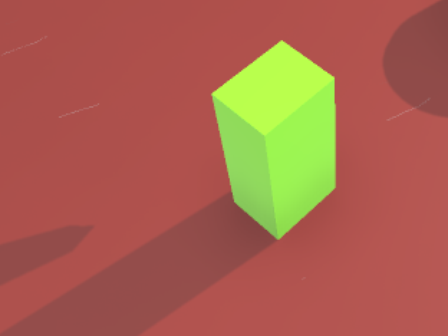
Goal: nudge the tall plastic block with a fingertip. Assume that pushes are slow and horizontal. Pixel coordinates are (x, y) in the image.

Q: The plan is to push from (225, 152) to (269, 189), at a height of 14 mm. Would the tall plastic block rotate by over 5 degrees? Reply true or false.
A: true
